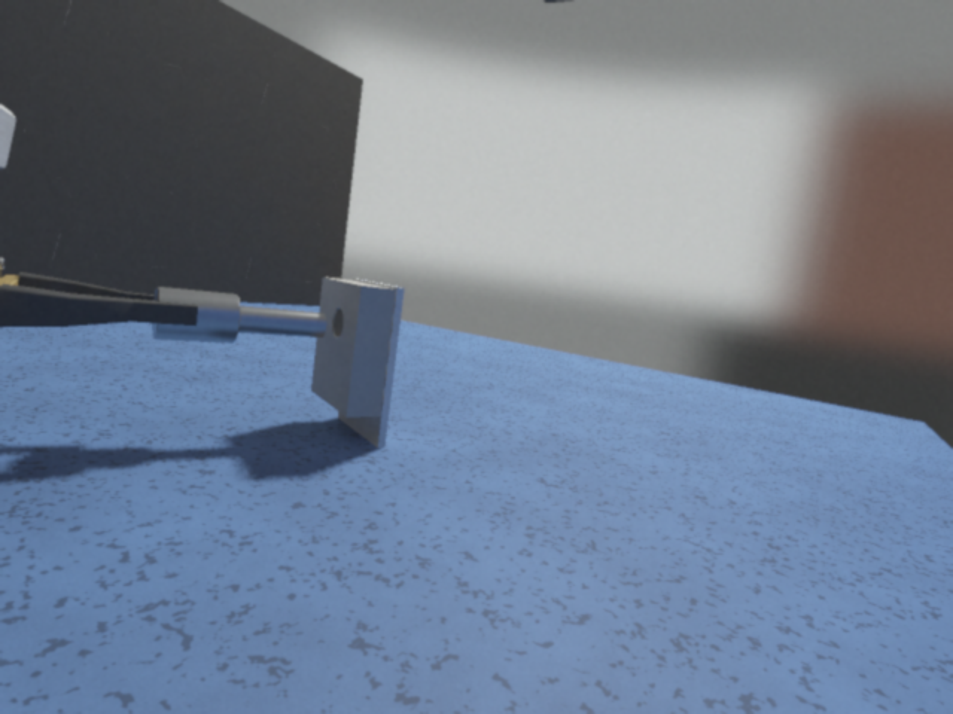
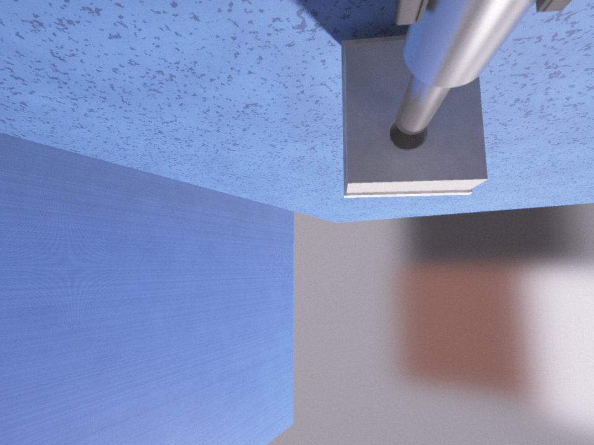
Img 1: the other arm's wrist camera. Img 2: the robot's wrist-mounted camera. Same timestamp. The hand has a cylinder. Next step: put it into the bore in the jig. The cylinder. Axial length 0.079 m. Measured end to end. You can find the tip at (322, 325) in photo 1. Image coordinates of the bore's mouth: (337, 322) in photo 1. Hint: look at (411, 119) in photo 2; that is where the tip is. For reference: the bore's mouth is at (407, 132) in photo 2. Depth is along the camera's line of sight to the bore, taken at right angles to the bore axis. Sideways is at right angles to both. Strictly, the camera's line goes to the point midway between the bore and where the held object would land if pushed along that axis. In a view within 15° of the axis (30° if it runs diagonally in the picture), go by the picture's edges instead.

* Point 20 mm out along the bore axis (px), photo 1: (301, 320)
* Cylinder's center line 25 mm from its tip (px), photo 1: (274, 321)
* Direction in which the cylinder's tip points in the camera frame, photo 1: [0.82, 0.04, 0.58]
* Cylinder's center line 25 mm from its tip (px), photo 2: (428, 86)
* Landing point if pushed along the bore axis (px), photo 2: (407, 128)
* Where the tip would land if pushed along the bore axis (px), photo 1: (337, 326)

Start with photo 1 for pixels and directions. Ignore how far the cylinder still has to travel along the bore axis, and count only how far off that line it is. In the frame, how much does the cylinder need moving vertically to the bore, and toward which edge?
2 mm, toward the top edge

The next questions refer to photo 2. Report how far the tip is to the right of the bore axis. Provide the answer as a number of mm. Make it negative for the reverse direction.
-1

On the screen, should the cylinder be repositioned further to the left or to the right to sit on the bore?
It should be repositioned further to the right.
